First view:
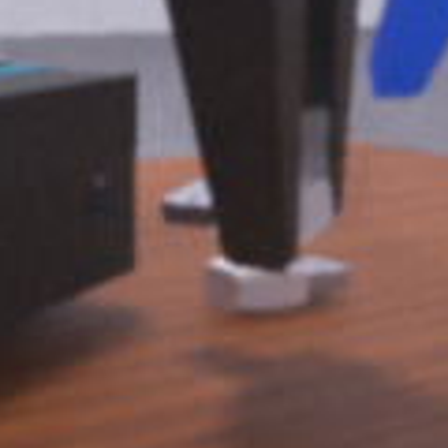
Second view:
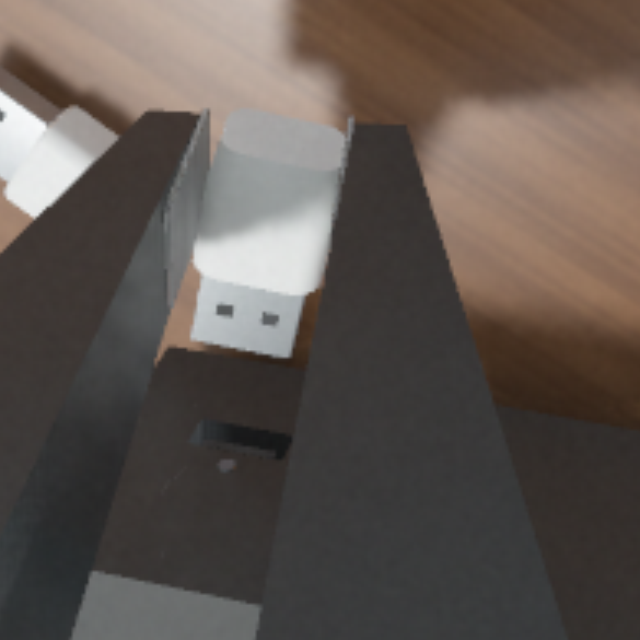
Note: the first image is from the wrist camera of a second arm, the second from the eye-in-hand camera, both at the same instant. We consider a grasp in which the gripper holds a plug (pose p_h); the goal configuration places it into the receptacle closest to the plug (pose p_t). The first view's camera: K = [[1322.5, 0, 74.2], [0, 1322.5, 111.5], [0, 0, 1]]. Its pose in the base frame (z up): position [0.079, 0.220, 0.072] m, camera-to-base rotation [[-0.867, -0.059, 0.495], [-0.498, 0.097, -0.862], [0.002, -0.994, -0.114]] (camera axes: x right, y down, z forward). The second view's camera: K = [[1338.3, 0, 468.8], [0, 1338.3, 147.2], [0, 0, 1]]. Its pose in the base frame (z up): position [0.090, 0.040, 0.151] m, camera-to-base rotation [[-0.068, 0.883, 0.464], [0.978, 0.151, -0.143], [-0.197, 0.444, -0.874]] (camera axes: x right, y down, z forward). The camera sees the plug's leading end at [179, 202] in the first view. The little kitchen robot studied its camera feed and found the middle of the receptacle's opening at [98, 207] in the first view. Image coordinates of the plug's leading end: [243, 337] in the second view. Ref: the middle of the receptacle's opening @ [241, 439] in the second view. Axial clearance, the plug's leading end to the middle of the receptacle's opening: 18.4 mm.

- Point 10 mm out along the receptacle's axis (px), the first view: [143, 212]
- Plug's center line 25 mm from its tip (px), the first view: [292, 210]
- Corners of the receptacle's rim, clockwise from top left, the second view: [202, 418], [294, 435], [282, 461], [187, 443]
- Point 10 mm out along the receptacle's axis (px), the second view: [240, 376]
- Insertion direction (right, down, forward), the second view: [-0.07, 0.88, 0.46]
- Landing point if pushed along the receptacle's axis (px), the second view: [244, 457]
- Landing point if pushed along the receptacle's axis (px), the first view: [95, 193]
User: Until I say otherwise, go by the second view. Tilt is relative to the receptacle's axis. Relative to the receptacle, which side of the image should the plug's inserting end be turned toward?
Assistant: Right
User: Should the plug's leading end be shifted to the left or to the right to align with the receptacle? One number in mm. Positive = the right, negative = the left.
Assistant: -0.4
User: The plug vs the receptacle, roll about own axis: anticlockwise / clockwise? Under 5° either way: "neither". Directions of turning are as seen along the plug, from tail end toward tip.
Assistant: Anticlockwise
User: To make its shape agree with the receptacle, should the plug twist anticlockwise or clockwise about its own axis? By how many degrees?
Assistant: Clockwise, 11.4°
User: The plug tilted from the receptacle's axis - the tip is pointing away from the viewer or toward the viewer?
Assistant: Away
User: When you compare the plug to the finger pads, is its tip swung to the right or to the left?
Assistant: Left
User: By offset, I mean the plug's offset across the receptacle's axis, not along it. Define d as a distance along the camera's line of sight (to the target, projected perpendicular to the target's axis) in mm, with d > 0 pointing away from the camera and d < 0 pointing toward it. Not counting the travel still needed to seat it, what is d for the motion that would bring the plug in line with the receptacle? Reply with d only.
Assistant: 3.5
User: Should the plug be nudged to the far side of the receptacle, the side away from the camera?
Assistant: Yes
